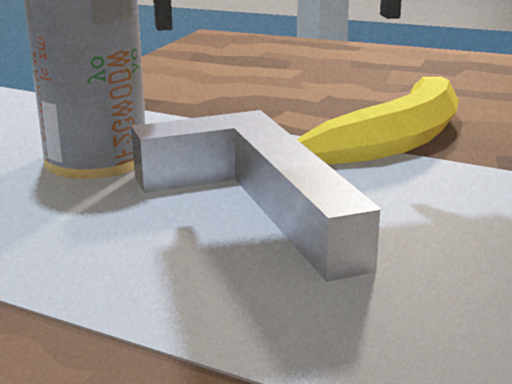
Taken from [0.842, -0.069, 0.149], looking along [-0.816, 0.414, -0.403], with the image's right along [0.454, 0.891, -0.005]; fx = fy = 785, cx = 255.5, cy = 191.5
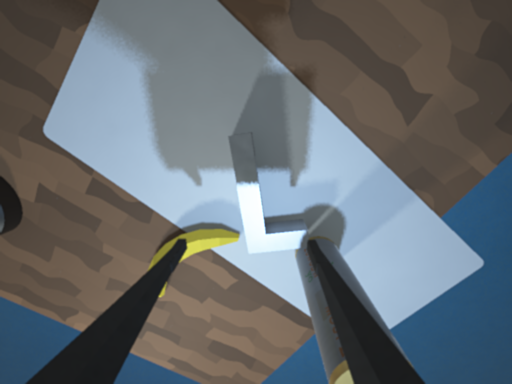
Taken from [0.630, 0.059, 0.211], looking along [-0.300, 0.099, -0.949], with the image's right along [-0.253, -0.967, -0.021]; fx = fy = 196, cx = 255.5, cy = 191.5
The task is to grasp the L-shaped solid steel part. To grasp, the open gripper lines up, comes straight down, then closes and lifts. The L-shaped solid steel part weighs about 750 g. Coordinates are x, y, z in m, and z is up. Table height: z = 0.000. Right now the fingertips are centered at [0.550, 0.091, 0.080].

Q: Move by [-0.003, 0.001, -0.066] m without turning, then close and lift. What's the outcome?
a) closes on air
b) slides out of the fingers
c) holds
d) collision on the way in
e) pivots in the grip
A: c
